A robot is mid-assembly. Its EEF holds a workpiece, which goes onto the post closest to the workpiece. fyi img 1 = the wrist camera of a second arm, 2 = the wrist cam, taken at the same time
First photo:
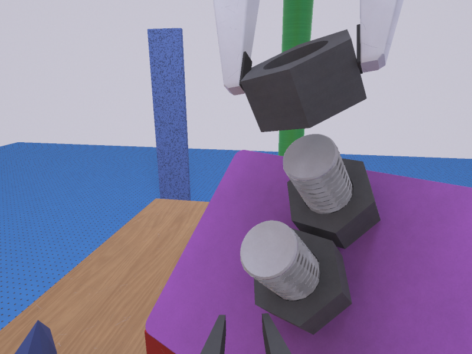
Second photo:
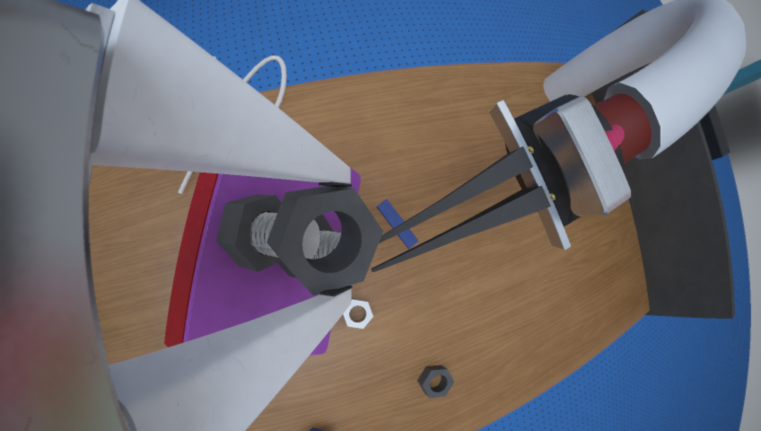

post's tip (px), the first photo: [308, 155]
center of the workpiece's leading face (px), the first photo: [311, 106]
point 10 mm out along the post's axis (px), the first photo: [301, 141]
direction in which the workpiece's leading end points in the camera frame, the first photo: [0.39, 0.83, 0.39]
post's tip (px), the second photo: [305, 238]
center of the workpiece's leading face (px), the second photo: [315, 231]
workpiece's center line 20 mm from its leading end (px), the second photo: [332, 242]
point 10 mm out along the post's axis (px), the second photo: [319, 240]
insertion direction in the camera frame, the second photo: [-0.84, -0.05, 0.54]
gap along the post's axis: 17.1 mm
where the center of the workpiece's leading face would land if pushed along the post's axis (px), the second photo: [289, 228]
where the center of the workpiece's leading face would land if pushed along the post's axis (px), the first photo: [323, 133]

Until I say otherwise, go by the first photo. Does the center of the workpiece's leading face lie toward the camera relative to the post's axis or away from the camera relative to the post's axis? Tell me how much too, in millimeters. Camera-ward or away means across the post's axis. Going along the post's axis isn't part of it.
away, 7.3 mm

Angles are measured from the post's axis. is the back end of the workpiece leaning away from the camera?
yes

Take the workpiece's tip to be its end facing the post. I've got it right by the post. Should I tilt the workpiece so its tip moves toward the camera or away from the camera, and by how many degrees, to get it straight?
Tip away from the camera, 27°
